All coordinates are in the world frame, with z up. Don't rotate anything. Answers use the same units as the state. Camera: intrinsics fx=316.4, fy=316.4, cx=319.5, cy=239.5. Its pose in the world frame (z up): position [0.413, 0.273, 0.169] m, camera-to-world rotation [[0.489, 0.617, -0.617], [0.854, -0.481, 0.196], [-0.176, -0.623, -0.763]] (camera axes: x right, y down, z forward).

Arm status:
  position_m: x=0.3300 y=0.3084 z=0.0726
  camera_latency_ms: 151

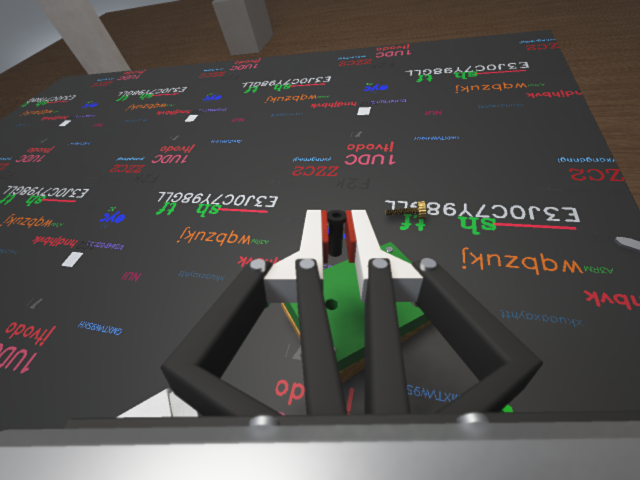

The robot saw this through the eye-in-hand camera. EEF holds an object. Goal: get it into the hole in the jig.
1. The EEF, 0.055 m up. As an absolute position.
x=0.3300 y=0.3084 z=0.1276

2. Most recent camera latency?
151 ms
